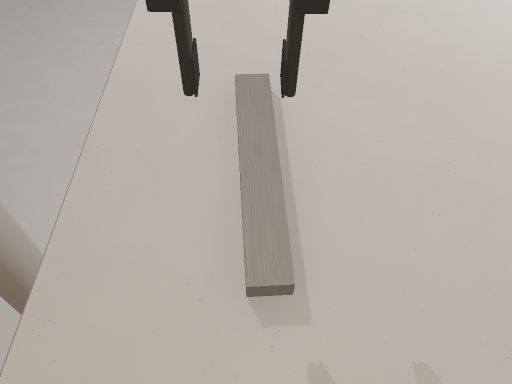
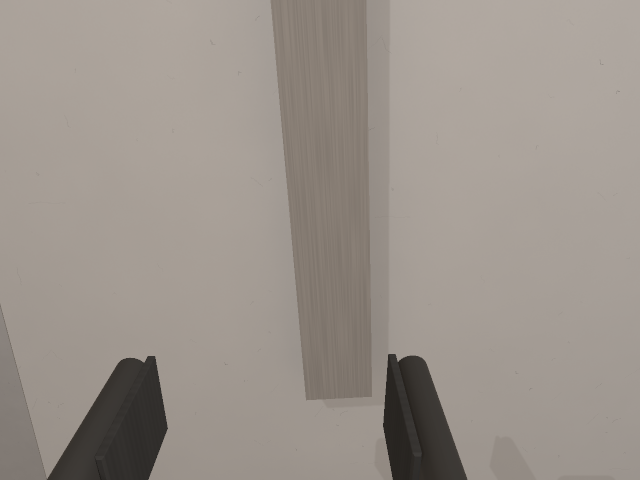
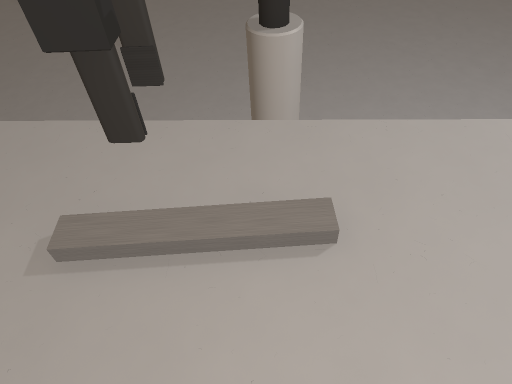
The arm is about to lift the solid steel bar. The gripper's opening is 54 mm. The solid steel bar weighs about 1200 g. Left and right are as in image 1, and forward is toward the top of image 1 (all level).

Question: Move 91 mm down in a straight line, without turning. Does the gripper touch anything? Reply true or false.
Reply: false
